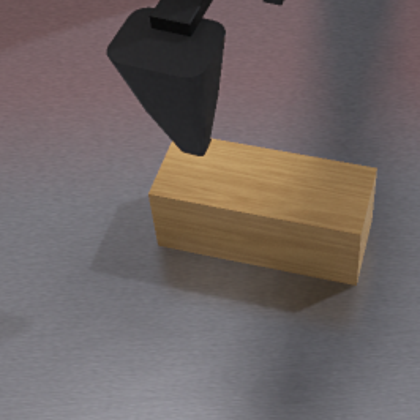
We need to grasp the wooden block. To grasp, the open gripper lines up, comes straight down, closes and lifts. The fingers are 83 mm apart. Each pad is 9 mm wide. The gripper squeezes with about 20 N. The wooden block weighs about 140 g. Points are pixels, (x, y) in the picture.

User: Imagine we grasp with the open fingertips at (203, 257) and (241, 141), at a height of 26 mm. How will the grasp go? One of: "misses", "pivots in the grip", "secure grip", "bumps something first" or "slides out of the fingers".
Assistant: secure grip
